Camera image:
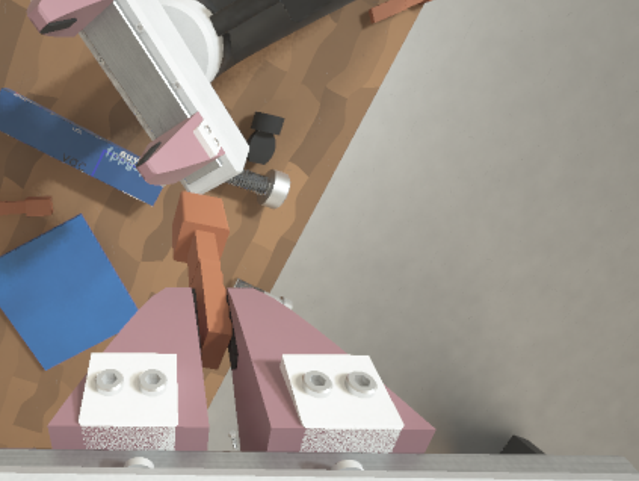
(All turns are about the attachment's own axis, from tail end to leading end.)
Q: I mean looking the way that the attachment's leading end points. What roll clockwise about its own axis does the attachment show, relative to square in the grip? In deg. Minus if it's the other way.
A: 12.4
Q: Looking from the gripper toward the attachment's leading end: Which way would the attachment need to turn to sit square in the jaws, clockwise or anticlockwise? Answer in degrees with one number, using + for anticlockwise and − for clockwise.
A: 12.4
